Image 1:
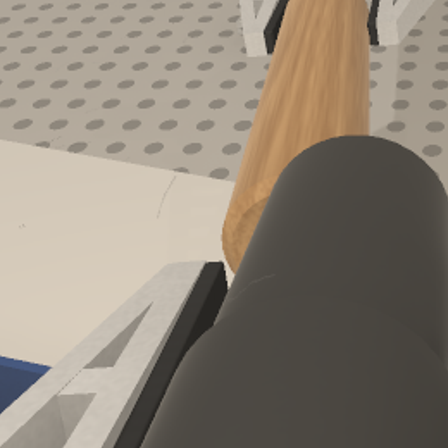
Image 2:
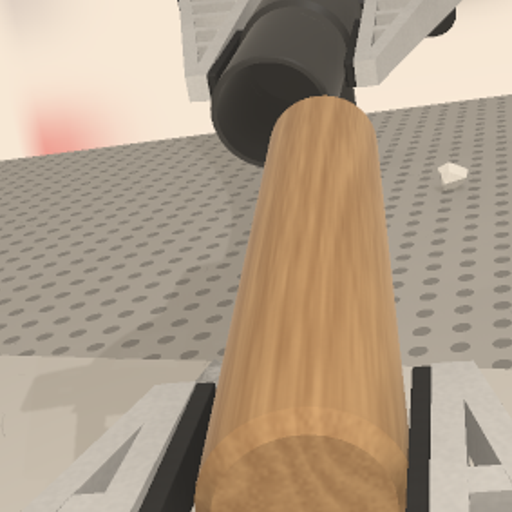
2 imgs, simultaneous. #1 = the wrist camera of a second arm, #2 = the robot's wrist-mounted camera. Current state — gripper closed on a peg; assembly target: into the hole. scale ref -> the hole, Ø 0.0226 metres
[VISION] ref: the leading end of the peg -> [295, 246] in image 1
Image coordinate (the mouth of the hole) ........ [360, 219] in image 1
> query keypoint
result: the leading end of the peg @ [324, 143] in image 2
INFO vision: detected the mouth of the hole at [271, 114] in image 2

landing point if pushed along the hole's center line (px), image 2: [326, 135]
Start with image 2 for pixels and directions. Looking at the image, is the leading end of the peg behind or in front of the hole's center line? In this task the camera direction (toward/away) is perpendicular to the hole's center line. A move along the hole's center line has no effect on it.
behind
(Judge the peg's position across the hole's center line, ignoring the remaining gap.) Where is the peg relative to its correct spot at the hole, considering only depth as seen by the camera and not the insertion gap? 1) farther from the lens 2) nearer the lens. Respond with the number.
1
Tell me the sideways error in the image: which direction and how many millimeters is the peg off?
Right, 12.0 mm
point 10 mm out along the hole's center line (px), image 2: [263, 133]
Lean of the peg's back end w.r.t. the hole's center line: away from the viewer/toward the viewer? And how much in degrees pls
toward, 5 degrees
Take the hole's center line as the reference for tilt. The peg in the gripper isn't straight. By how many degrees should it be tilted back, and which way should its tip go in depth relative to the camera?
5°, tip toward the camera
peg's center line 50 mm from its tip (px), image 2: [318, 263]
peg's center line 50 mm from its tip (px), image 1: [316, 98]
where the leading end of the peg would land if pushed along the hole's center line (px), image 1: [290, 262]
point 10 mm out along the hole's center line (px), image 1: [367, 183]
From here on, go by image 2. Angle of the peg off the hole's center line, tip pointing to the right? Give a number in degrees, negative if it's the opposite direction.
-4
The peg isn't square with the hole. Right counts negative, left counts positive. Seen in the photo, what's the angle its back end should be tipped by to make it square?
4°
